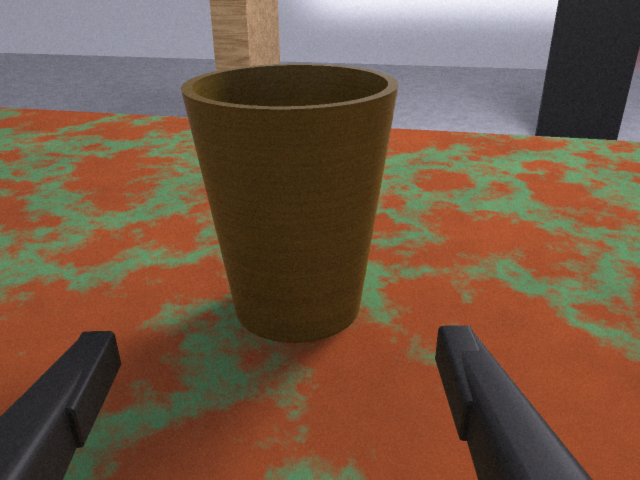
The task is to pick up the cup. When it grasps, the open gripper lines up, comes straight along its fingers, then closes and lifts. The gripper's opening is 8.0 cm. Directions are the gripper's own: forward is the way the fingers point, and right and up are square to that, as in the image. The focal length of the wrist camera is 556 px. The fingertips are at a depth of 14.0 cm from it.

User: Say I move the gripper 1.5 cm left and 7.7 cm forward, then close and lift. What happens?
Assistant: A finger hits the cup on the way in.

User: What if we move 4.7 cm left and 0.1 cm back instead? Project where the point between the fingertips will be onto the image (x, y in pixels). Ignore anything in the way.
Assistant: (92, 350)

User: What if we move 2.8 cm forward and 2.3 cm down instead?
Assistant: (285, 348)

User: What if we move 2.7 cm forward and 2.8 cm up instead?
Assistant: (278, 200)
